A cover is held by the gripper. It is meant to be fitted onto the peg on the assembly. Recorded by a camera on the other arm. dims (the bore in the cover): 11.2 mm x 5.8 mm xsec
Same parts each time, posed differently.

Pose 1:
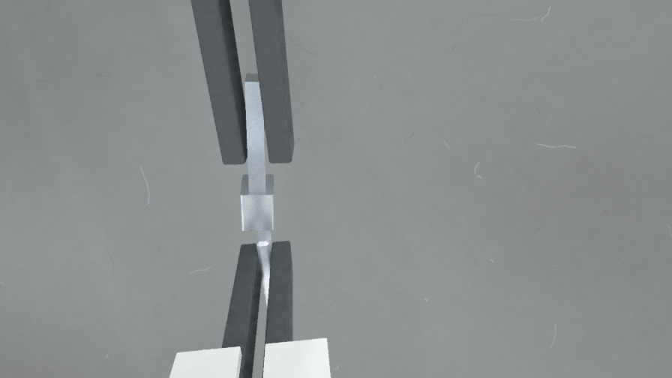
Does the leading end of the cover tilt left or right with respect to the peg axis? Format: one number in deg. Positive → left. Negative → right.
6
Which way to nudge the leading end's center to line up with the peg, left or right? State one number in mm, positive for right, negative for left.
0.7
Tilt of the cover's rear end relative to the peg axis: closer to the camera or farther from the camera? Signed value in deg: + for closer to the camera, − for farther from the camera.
-5
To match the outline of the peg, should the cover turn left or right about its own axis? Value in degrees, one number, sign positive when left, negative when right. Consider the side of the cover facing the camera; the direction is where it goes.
4
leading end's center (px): (258, 219)

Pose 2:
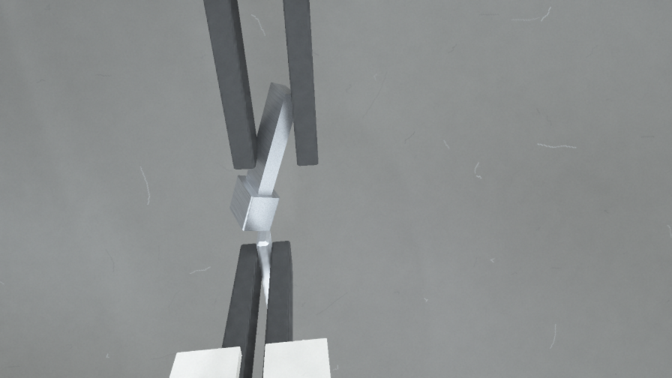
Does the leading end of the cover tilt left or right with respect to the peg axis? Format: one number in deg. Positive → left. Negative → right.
21
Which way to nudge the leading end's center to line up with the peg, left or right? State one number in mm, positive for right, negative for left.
4.2
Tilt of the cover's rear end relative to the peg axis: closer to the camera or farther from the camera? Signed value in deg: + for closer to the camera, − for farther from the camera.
-4
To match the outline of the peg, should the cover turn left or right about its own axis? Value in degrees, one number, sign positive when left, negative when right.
25
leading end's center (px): (249, 219)

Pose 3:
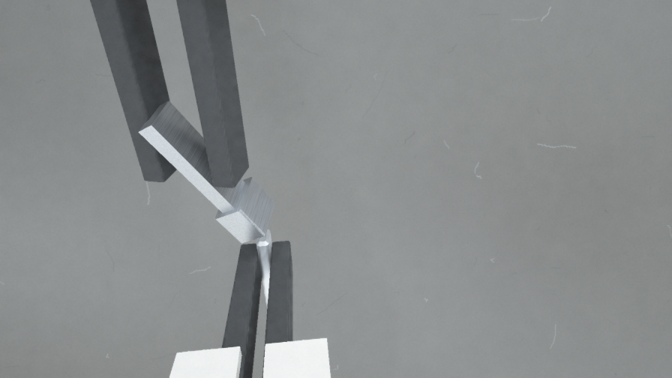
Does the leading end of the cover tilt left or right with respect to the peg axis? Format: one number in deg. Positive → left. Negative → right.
-29
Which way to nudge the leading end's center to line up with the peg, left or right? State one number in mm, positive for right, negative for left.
0.8
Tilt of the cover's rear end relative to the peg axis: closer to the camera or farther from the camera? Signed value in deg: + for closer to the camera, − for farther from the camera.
1
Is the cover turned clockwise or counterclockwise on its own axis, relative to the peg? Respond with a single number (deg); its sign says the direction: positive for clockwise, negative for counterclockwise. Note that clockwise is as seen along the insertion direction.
13
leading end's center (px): (258, 222)

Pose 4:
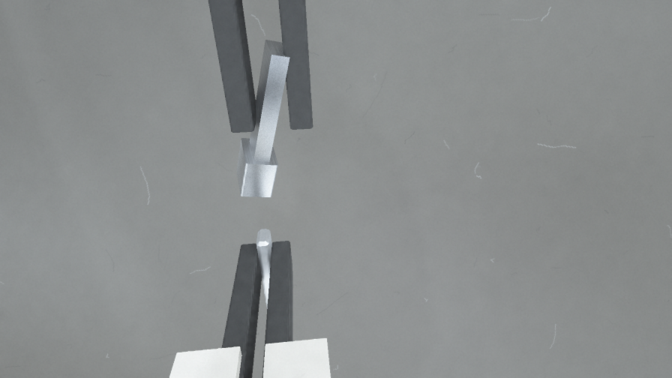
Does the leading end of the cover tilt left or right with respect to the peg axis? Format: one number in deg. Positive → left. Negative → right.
15
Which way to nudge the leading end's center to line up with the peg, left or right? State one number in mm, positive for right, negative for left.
0.5
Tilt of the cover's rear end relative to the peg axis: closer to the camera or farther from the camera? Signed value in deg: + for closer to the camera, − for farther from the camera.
7
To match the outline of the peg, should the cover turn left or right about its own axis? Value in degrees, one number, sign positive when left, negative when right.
12
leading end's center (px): (253, 183)

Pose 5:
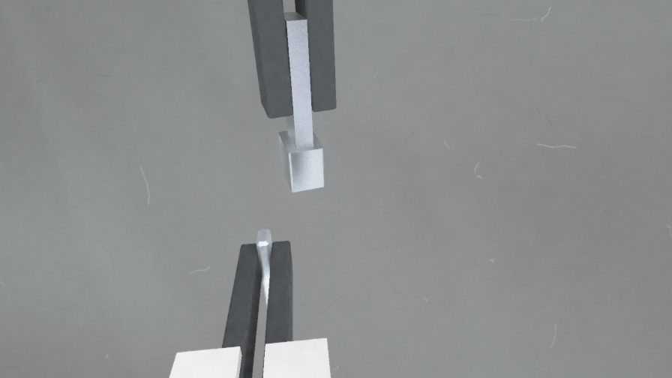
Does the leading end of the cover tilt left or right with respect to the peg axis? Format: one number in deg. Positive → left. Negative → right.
0
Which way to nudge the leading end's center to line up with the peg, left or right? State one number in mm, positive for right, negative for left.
-16.8
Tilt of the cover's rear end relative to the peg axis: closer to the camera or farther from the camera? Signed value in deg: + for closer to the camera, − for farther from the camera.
0
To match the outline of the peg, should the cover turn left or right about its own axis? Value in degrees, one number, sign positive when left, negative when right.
14
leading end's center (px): (302, 177)
